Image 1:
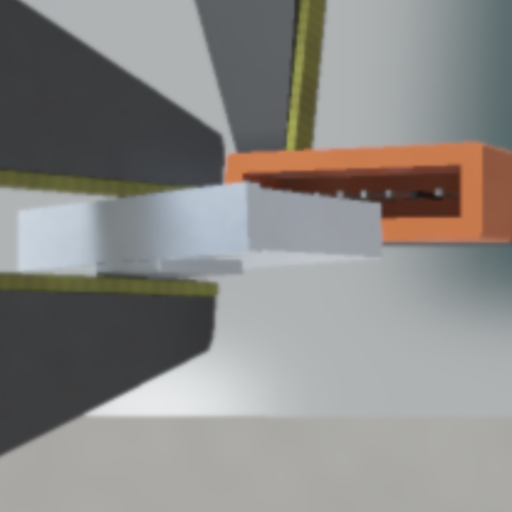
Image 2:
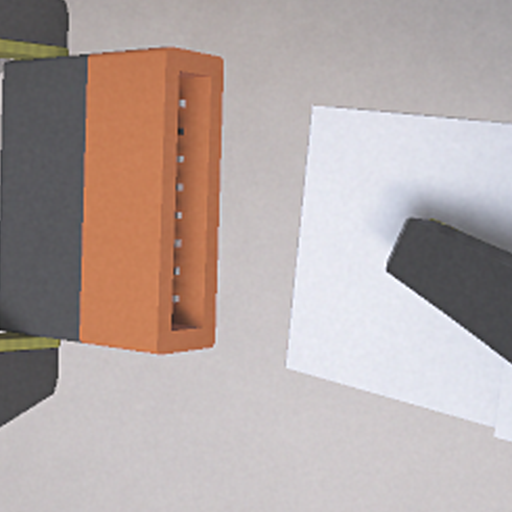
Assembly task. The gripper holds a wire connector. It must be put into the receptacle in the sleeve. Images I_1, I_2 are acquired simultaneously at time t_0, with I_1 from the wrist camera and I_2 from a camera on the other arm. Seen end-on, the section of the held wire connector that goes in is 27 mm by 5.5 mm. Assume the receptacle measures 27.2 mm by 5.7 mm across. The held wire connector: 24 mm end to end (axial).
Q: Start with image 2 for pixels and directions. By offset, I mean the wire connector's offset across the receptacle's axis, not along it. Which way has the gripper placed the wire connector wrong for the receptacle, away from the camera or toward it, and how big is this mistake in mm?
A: Away from the camera, 5.7 mm.

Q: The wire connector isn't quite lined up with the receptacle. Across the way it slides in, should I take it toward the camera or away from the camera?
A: toward

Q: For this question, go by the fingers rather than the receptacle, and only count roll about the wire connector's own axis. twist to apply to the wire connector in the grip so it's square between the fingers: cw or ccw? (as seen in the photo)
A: cw

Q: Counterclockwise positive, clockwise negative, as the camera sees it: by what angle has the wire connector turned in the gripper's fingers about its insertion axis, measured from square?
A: 6.9°

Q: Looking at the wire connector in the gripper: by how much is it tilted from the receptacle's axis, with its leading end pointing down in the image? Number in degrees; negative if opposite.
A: -6.8

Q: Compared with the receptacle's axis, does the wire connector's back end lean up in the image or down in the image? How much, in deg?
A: down, 6.8°

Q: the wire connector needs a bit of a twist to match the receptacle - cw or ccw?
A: cw

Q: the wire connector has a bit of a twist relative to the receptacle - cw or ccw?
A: ccw
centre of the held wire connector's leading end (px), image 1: (273, 240)
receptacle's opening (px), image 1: (346, 193)
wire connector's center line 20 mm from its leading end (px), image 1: (153, 231)
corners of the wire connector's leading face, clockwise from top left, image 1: (176, 225), (382, 203), (384, 257), (178, 273)
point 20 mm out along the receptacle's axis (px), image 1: (260, 181)
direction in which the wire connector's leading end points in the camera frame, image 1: [0.64, 0.05, 0.77]
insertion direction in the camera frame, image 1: [0.54, 0.04, 0.84]
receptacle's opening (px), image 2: (191, 201)
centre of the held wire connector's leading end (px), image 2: (310, 236)
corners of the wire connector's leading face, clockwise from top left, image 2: (310, 105), (338, 106), (311, 358), (283, 367)
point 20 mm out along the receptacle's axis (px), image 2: (365, 206)
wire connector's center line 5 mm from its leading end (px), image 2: (354, 244)
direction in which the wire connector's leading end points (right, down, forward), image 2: [-0.72, -0.14, 0.68]
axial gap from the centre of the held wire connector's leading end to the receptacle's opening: 11.1 mm
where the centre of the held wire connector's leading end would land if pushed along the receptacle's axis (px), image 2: (221, 231)
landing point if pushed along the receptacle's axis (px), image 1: (319, 243)

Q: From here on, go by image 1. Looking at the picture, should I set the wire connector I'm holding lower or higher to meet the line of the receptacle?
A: higher
